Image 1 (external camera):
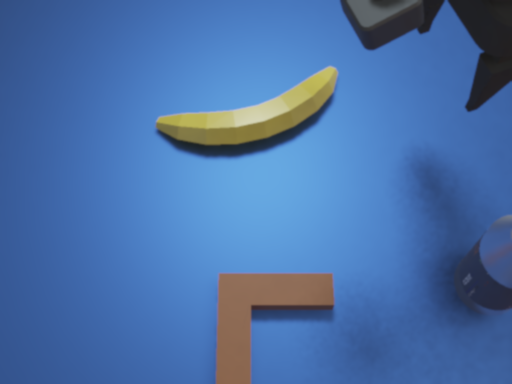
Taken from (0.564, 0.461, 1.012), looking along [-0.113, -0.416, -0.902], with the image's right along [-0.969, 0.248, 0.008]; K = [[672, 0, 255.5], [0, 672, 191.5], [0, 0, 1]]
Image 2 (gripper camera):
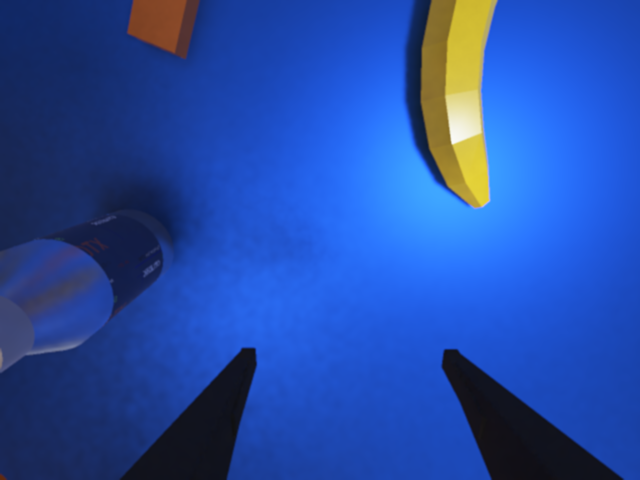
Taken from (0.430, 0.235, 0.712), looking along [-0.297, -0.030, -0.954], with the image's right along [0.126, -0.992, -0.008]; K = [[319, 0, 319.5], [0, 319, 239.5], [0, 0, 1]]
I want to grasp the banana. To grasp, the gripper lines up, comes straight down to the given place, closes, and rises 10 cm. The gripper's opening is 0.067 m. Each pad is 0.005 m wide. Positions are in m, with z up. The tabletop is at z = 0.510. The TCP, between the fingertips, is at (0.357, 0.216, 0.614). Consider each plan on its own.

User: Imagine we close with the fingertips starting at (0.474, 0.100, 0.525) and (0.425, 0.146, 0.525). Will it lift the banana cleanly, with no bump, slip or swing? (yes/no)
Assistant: no

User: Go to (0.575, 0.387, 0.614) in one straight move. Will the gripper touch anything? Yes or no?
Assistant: No

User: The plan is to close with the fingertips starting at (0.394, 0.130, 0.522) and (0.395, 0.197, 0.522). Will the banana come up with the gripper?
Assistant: No.

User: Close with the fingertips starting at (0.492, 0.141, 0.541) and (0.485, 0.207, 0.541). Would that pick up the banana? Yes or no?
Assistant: No

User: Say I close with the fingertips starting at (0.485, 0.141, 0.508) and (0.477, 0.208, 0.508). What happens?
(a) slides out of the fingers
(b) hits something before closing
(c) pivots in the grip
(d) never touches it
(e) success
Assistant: b

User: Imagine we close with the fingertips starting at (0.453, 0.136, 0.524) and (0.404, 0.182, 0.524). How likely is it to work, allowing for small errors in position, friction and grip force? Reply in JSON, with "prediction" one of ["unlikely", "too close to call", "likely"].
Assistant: {"prediction": "too close to call"}

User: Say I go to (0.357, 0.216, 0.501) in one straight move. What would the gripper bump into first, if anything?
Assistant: The table
